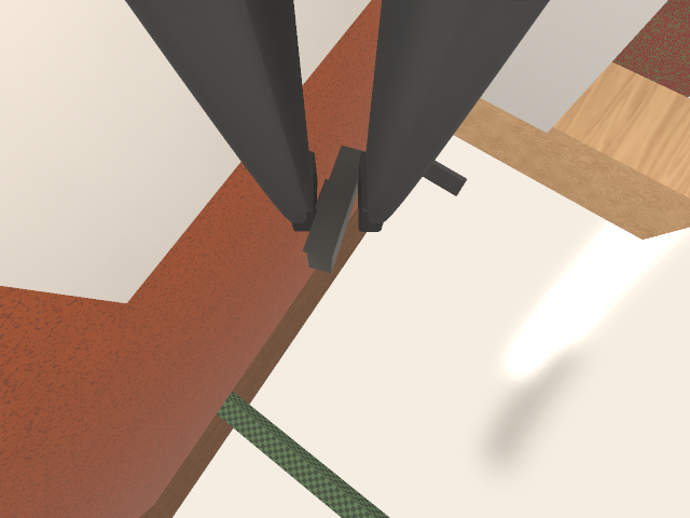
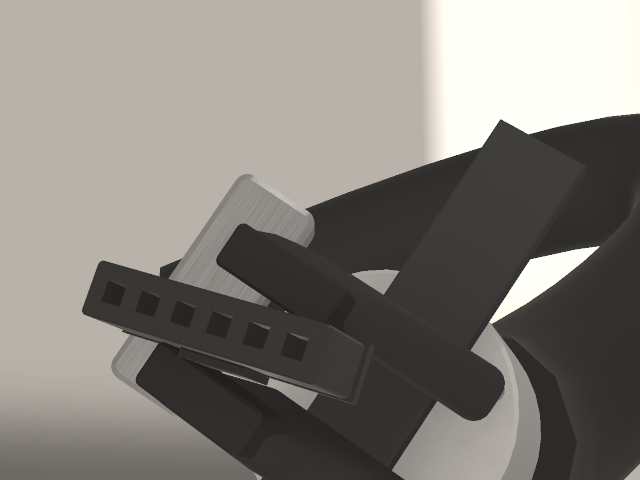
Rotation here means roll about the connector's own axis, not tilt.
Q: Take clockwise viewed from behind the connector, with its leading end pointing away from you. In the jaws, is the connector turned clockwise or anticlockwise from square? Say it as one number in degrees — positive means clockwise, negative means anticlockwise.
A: +16

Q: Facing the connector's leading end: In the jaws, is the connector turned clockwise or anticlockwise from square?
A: anticlockwise

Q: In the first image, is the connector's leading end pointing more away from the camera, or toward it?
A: away

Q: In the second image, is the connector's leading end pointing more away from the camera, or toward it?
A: toward

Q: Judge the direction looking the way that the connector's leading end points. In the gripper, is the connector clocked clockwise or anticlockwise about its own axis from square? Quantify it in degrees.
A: clockwise, 16°
